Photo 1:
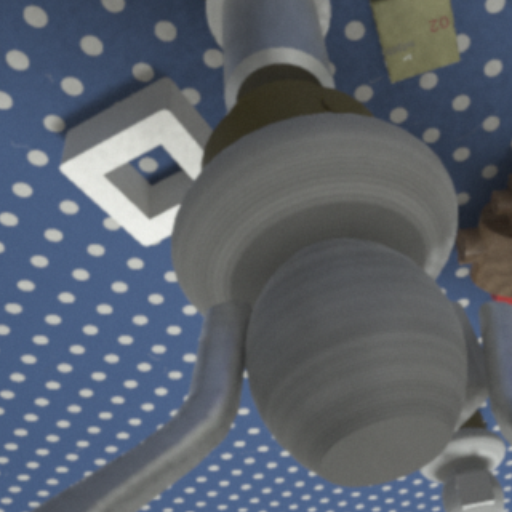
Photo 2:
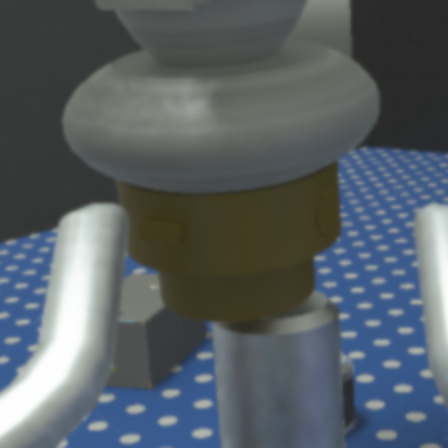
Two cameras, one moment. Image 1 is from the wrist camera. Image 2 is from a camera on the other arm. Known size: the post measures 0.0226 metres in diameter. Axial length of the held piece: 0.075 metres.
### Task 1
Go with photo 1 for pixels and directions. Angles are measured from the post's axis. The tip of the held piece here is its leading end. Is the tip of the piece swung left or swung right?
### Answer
It's swung left.
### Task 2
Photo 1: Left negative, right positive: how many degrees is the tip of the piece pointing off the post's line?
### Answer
-6.0°
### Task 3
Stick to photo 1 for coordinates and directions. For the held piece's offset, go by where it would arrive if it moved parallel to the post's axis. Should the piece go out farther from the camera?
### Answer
No
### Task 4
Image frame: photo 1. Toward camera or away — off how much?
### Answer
6.2 mm away from the camera.
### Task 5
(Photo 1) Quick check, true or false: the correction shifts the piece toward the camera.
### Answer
True
